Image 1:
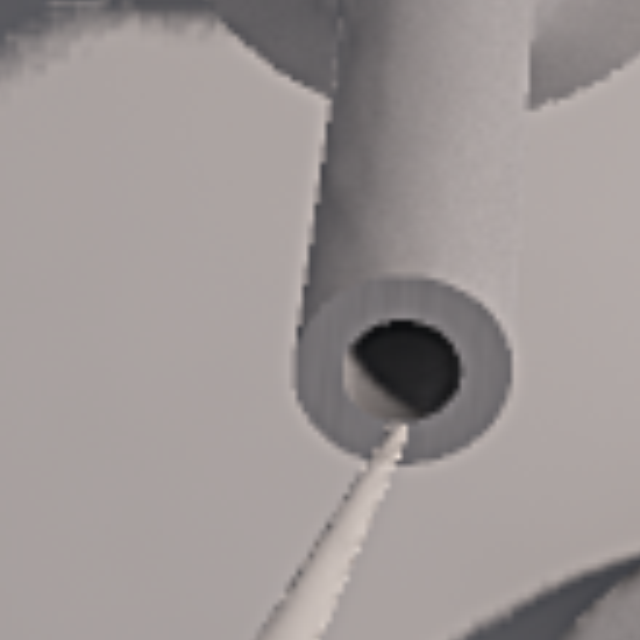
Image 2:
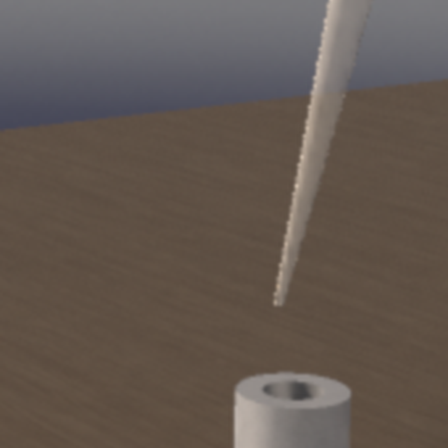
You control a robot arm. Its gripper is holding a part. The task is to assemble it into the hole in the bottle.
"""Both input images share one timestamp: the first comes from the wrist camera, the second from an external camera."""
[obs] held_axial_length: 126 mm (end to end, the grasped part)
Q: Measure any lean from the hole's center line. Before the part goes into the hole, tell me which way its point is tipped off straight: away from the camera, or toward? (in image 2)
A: Away
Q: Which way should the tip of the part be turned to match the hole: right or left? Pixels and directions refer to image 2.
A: Right
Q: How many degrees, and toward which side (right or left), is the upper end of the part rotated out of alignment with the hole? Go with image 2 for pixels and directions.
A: 10° to the right
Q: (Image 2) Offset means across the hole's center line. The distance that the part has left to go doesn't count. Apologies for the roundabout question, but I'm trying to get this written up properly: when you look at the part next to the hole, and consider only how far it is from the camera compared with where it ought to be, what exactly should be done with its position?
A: Move it farther from the camera
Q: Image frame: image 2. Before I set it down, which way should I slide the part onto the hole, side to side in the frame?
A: Right
